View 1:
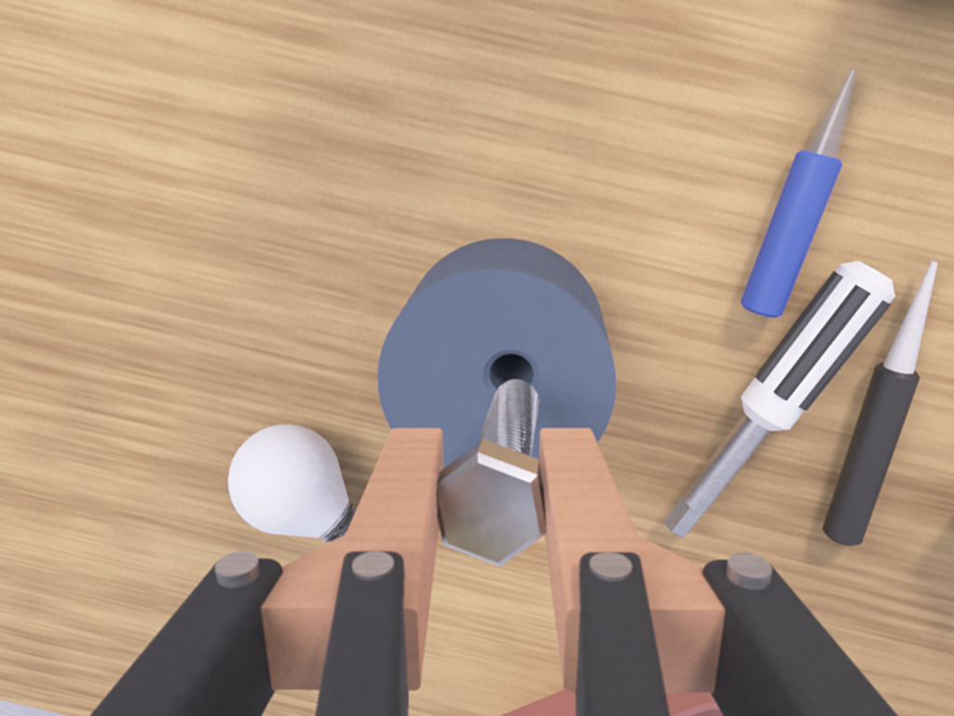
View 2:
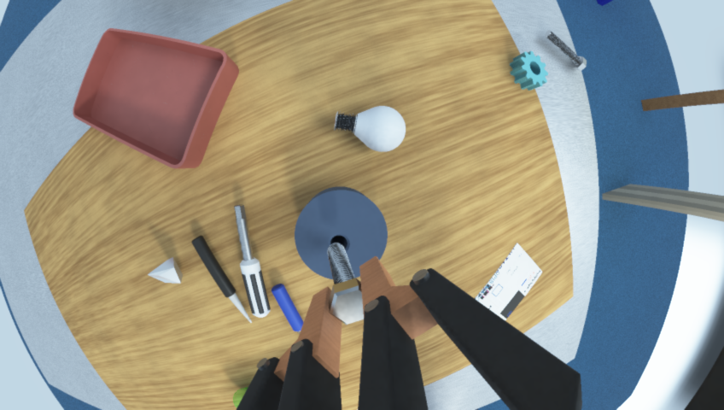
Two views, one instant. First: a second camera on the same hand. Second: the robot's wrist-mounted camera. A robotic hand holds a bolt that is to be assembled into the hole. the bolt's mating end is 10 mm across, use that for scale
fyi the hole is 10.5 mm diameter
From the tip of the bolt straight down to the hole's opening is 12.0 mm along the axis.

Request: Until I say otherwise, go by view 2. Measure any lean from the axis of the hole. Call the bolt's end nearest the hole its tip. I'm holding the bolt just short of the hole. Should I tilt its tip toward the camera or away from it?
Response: Away from the camera.
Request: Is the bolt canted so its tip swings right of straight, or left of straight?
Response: Left
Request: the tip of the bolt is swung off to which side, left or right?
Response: left
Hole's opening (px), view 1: (511, 376)
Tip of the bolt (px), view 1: (516, 400)
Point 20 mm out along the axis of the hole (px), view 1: (507, 411)
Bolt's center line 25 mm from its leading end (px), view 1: (507, 437)
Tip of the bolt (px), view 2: (335, 250)
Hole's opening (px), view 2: (338, 244)
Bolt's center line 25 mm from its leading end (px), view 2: (341, 269)
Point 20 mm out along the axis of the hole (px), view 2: (339, 254)
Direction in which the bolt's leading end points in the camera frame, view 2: [-0.16, -0.20, 0.97]
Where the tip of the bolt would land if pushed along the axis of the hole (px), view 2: (335, 244)
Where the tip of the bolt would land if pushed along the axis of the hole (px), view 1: (518, 379)
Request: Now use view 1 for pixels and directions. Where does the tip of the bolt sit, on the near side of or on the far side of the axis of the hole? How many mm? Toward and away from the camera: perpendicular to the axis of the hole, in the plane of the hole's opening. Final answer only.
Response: 1 mm to the far side
